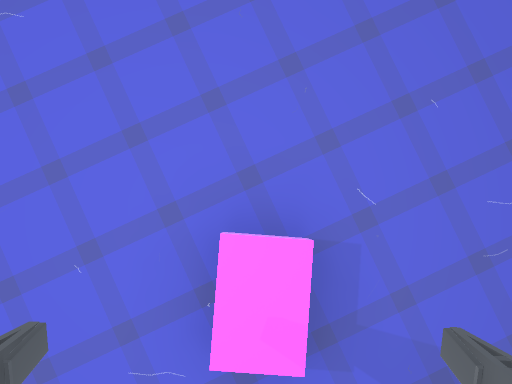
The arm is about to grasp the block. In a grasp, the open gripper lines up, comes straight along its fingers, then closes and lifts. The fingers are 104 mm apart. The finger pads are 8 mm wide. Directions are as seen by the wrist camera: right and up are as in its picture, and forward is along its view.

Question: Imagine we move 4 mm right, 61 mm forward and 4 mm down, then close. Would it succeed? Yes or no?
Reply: Yes
